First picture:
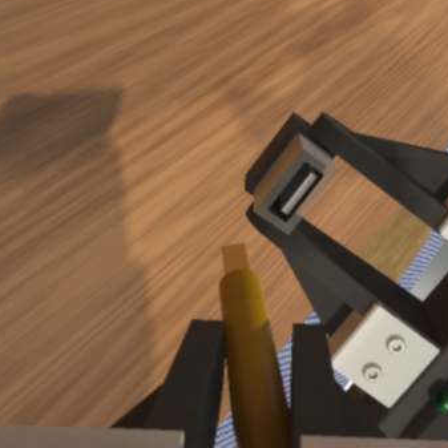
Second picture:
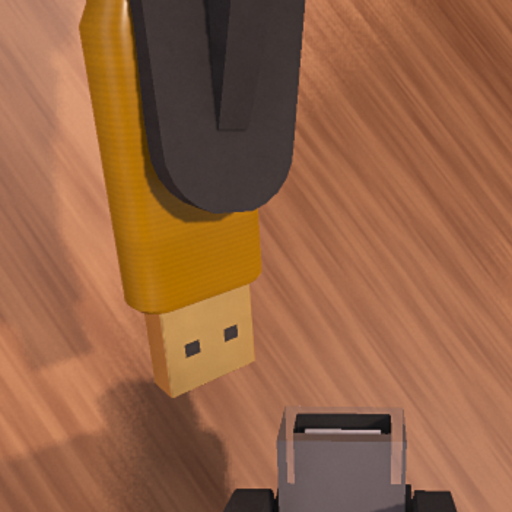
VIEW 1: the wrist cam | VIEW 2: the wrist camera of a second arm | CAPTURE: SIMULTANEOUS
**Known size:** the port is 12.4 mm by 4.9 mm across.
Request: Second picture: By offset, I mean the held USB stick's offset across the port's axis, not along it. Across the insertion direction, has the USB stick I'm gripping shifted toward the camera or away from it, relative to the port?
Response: It has shifted away from the camera.
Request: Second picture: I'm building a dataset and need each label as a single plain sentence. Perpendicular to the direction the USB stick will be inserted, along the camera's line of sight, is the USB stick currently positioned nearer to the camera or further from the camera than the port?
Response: It is positioned further from the camera.
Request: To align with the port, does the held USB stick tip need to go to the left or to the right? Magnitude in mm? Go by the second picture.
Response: 16.9 mm right
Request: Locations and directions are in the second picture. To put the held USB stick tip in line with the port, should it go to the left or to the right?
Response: Right
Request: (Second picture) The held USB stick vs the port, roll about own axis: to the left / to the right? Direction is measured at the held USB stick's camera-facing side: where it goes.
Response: Right
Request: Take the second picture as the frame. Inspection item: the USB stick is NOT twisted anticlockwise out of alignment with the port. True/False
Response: False
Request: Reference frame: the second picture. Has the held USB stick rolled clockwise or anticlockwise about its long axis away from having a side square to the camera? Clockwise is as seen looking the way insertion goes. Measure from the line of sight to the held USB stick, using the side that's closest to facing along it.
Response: Anticlockwise
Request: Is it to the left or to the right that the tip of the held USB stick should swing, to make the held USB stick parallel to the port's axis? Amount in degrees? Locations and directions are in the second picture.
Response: 1 degree left
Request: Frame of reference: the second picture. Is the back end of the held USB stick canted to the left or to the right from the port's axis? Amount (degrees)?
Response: 1 degree left
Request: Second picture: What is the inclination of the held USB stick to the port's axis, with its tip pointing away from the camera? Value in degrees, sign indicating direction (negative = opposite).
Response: 8
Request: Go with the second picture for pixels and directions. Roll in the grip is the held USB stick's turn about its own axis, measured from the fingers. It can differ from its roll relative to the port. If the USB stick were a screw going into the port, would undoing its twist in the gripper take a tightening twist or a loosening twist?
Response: It would take a tightening twist of 9 degrees.
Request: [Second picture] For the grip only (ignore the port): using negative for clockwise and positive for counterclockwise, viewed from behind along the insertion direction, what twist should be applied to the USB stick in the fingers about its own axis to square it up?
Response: -9°
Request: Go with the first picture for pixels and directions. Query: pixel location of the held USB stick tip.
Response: (237, 271)
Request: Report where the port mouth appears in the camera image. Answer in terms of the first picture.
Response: (295, 192)
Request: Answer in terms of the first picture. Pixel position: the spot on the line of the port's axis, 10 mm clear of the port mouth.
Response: (299, 212)
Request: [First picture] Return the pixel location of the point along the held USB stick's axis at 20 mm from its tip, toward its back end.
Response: (248, 340)
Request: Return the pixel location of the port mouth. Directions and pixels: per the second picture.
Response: (343, 423)
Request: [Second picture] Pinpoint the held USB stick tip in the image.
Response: (206, 372)
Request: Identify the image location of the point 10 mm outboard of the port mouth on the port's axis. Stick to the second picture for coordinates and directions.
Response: (342, 351)
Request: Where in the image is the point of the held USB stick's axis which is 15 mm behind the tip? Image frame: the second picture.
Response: (194, 264)
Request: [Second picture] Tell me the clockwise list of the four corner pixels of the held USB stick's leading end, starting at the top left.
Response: (154, 383), (237, 348), (256, 361), (172, 400)
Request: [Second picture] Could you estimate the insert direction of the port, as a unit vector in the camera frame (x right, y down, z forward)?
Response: [-0.01, 0.95, 0.31]
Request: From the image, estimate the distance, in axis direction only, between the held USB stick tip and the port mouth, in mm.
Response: 6.4
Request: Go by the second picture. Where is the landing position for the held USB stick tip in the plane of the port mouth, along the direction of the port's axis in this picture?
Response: (210, 417)
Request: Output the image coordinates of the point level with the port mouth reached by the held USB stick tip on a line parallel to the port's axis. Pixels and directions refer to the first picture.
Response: (238, 256)
